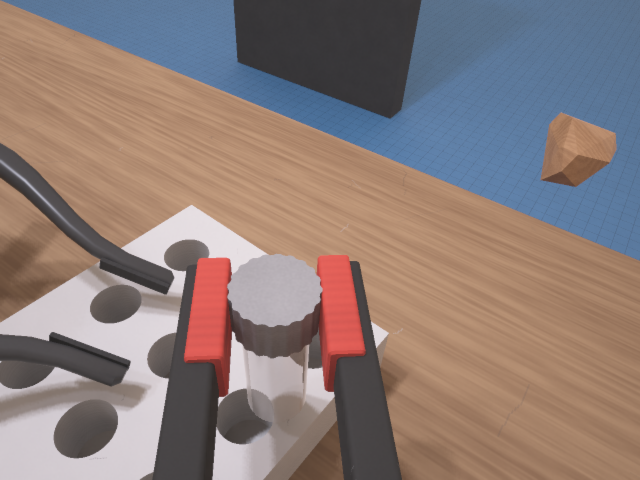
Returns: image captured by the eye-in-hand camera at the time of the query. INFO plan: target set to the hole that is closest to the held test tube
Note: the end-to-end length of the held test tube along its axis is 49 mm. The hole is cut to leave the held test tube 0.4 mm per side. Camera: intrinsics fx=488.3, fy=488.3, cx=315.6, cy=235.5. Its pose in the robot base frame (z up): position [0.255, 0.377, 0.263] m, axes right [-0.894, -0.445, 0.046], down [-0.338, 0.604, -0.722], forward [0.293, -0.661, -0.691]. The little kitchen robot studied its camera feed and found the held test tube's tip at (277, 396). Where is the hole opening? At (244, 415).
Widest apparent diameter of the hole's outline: 60 px
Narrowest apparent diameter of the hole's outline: 54 px
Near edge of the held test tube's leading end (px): (279, 421)
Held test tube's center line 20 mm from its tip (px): (276, 359)
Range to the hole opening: 16.2 cm
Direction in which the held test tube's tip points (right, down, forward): [-0.05, 0.72, 0.69]
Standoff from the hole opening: 10.1 mm
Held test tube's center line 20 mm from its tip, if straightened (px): (276, 359)
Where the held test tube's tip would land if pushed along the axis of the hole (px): (277, 412)
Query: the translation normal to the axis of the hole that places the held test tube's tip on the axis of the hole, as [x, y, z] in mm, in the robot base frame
[8.3, 5.5, 0.0]
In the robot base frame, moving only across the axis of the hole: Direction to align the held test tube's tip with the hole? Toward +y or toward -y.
+y
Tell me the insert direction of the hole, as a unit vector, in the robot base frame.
[0.00, 0.00, -1.00]
